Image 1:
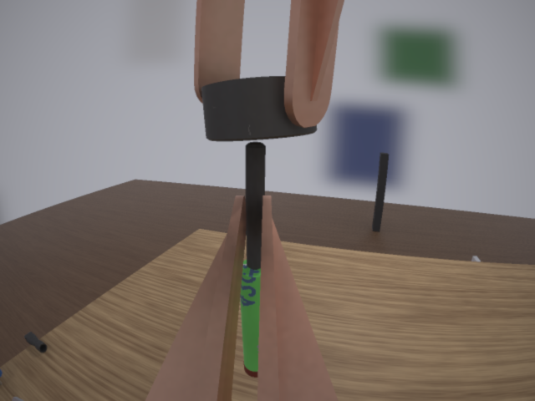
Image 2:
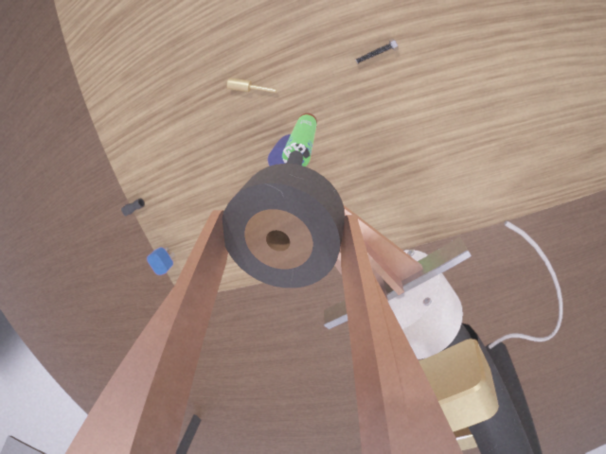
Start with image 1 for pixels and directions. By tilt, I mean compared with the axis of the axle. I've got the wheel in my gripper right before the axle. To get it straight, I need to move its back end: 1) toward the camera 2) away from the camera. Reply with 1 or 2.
1
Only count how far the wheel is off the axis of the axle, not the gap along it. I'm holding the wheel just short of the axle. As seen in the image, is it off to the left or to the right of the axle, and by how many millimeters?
To the right, 2 mm
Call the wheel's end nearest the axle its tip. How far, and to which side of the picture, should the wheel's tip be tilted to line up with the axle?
5° to the left
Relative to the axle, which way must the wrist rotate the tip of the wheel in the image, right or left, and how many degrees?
Left, 5 degrees
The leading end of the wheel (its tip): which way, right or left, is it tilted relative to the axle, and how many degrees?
Right, 5°
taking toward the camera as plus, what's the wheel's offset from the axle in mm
+4 mm
